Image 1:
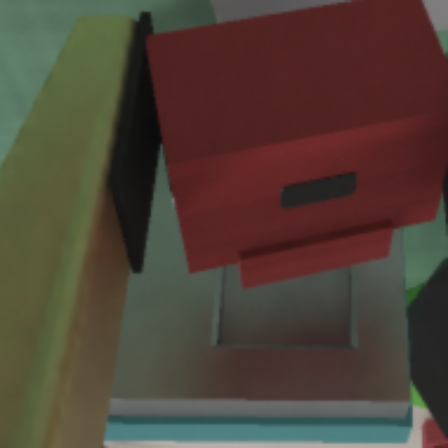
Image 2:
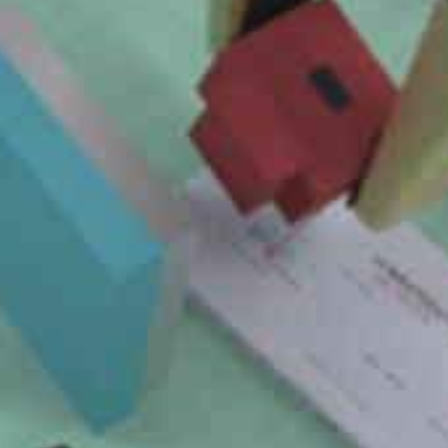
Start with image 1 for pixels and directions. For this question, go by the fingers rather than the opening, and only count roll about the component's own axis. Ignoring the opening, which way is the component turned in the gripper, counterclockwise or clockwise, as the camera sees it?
It's turned counterclockwise in the gripper.
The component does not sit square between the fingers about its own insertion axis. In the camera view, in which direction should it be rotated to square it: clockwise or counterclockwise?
Clockwise
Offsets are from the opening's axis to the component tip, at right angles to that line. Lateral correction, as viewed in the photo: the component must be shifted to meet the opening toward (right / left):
Left
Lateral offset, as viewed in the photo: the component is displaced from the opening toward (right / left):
Right
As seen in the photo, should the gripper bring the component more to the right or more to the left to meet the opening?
It should bring it more to the left.
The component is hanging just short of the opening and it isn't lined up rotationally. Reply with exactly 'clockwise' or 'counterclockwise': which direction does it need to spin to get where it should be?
clockwise
